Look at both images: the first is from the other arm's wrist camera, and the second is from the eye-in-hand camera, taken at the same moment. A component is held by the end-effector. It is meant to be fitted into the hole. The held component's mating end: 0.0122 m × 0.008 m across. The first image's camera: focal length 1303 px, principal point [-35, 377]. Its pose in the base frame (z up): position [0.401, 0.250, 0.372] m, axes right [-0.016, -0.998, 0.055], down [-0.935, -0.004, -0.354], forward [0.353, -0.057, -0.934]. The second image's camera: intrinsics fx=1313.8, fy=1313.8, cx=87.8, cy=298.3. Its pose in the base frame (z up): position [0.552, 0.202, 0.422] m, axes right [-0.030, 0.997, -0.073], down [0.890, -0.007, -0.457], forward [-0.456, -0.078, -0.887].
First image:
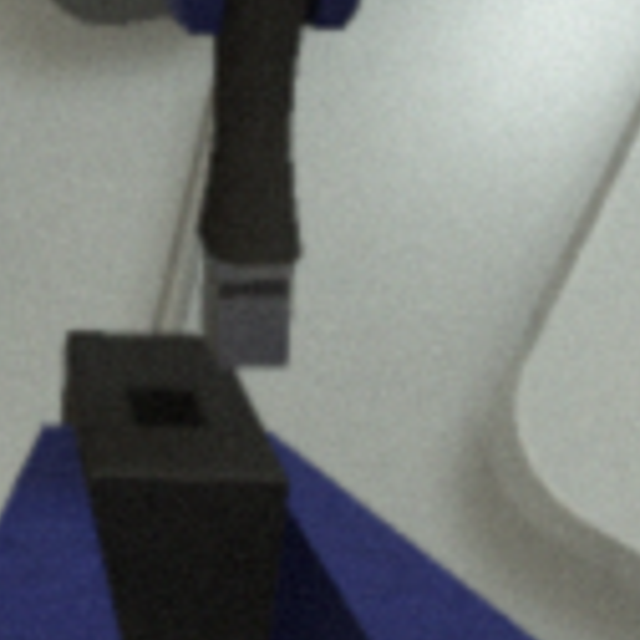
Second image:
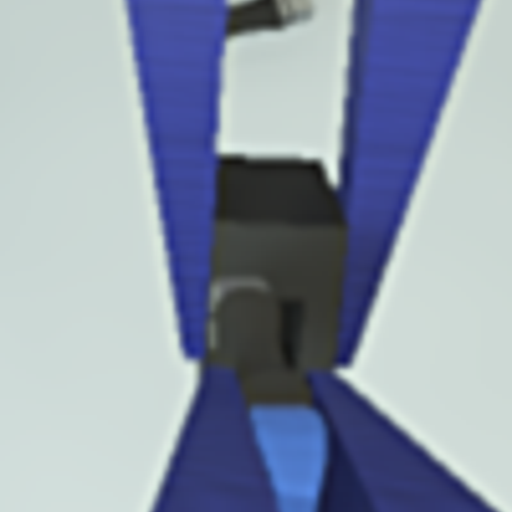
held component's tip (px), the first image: [242, 350]
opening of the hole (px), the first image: [165, 403]
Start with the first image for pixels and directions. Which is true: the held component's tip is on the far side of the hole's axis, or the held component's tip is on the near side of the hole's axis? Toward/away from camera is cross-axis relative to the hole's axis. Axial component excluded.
near side
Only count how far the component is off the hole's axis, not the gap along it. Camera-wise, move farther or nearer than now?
Farther
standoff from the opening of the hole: 10.2 mm
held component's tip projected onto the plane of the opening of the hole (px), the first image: [233, 430]
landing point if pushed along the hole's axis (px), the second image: [234, 292]
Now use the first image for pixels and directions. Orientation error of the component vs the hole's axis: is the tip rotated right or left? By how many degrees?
4° right
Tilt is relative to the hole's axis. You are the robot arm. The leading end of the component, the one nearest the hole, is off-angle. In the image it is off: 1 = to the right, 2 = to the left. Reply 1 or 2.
1
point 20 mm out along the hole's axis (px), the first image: [179, 250]
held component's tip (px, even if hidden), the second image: [236, 313]
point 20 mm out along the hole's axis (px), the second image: [282, 382]
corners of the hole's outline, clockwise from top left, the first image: [127, 384], [190, 385], [205, 425], [137, 423]
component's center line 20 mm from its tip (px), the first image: [249, 182]
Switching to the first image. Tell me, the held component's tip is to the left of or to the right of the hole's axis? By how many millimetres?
8.5 mm right
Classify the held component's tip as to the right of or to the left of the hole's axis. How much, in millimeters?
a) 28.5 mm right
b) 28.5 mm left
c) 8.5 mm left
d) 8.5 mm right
d
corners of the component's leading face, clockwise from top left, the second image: [214, 279], [262, 280], [256, 347], [210, 346]
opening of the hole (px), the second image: [274, 335]
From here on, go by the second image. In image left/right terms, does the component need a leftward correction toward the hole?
No
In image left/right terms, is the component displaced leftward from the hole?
Yes
